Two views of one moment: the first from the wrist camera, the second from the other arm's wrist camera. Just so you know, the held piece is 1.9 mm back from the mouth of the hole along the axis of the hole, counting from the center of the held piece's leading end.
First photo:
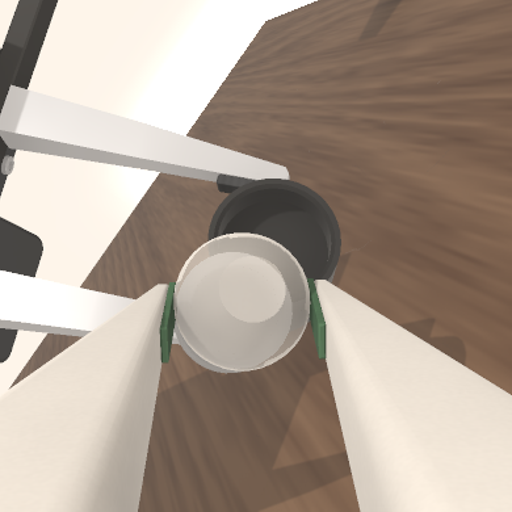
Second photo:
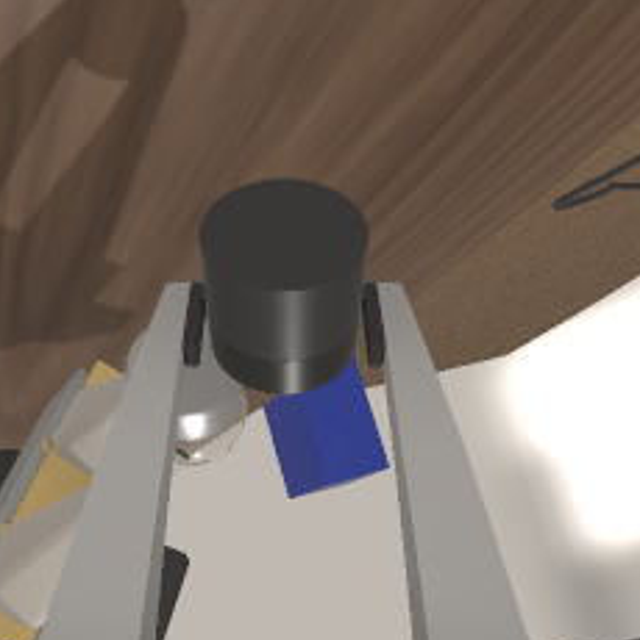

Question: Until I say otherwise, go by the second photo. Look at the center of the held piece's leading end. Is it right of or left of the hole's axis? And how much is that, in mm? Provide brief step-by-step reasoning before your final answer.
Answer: Tip at (183, 363), hole at (283, 335)
Gap along the axis ≈ 1.9 mm
Pushed straight in, it lands at (182, 357)
Its miss has a component of 102.7 px left
Scale that way ≈ 5.38 px/mm
Offset = 102.7 / 5.38 = 19.1 mm
So: left, 19.1 mm
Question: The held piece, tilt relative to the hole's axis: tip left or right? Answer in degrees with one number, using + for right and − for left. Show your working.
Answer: Tip at (183, 363)
30 mm back along its center line: (190, 426)
If it were straight, that would be at (198, 446)
The difference has a component of 6.5 px left
At about 4.55 px/mm, that's 6.5 / 4.55 = 1.4 mm
Its tail end leans asin(1.4 / 30) = 3° that way, so its tip points right
So: 3
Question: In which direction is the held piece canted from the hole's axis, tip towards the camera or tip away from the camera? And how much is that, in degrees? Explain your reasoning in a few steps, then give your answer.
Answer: Tip at (183, 363)
30 mm back along its center line: (190, 426)
If it were straight, that would be at (198, 446)
The difference has a component of 18.7 px away from the camera
At about 3.76 px/mm, that's 18.7 / 3.76 = 5.0 mm
Its tail end leans asin(5.0 / 30) = 10° that way, so its tip points towards the camera
So: towards, 10°
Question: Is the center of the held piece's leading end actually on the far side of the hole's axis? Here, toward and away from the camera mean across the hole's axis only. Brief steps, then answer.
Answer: The second photo: tip at (183, 363), hole at (283, 335)
The first photo: tip at (227, 317), hole at (274, 240)
Let g be the gap along the axis, d the offset away from the second photo's camera, and s the offset to the right in the second photo
s ≈ -19.1 mm
In the second photo it looks 5.6 mm out along the axis: 0.64 g - 0.76 d - 0.08 s = 5.6
In the first photo it looks -8.1 mm across the axis (right is positive): 0.97 d + 0.24 s = -8.1
Solving: g = 2.1 mm, d = -3.6 mm
So: no
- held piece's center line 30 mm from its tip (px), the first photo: (248, 293)
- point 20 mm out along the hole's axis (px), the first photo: (276, 206)
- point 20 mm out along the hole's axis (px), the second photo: (283, 395)
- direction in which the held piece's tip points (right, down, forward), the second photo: [0.07, -0.70, -0.72]
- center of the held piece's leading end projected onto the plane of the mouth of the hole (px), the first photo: (227, 319)
